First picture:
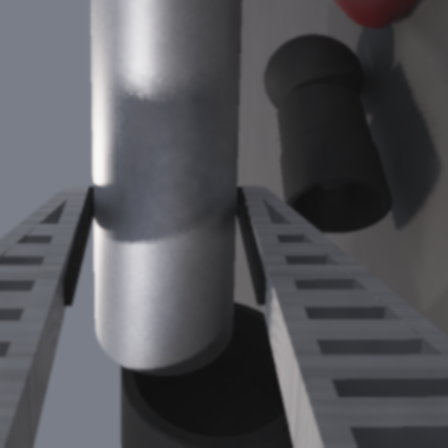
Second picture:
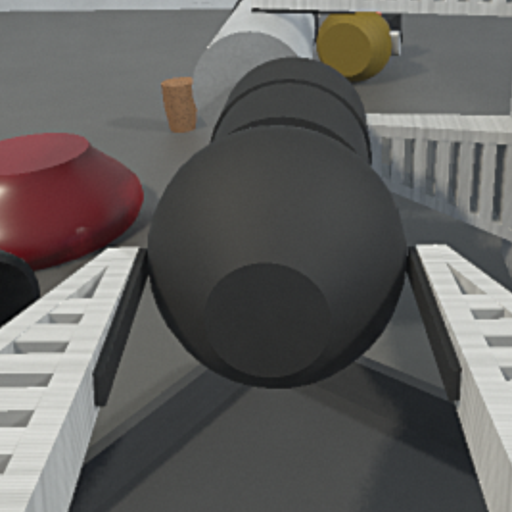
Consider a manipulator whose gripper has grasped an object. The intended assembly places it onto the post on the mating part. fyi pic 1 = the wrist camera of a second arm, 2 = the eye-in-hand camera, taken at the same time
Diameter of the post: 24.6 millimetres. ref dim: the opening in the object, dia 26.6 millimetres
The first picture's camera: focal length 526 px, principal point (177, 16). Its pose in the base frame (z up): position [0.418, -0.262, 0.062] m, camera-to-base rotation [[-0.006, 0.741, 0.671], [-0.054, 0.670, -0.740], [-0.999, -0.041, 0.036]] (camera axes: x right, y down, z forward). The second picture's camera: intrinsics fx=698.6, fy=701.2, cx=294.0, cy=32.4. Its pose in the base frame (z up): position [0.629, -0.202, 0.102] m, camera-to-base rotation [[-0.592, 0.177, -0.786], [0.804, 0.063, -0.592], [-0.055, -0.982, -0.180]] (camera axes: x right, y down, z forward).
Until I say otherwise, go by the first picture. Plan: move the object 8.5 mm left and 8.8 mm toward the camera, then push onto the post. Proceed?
Not yet. That move goes the wrong way. Shift the object 8.5 mm left and 8.8 mm away from the camera. Then slide it straight on.
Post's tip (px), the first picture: (164, 319)
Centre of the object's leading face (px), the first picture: (214, 360)
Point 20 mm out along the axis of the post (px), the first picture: (164, 416)
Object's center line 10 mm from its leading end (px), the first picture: (212, 414)
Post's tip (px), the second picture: (250, 88)
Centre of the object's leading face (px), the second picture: (294, 126)
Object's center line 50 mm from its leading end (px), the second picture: (277, 247)
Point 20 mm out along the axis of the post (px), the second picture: (238, 120)
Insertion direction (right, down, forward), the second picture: [0.05, -0.21, 0.98]
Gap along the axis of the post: 0.2 mm
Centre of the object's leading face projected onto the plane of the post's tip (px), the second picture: (294, 126)
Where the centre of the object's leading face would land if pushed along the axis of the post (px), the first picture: (214, 360)
